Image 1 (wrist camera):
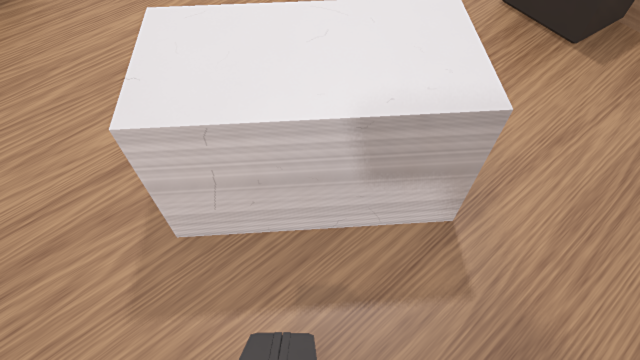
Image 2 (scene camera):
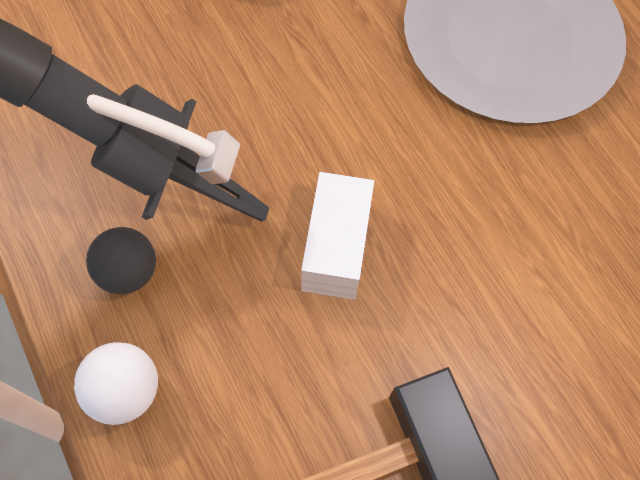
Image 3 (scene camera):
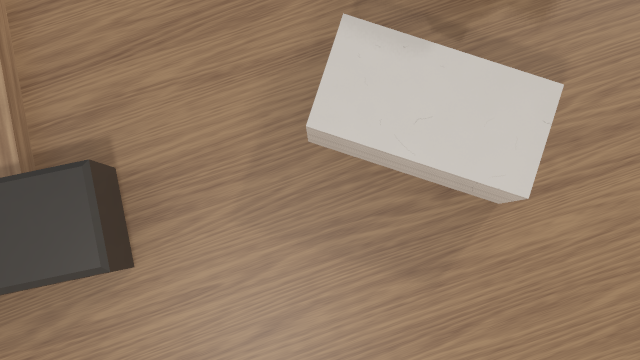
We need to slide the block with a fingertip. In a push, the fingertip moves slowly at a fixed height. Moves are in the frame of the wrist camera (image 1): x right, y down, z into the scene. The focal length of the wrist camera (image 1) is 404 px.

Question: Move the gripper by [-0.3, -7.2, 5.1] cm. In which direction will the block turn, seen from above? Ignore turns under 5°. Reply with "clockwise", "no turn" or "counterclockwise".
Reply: clockwise

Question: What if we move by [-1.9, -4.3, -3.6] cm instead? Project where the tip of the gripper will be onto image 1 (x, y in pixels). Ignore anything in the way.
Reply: [149, 172]

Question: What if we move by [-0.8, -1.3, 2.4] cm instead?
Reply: [265, 269]

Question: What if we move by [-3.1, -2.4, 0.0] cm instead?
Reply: [162, 250]
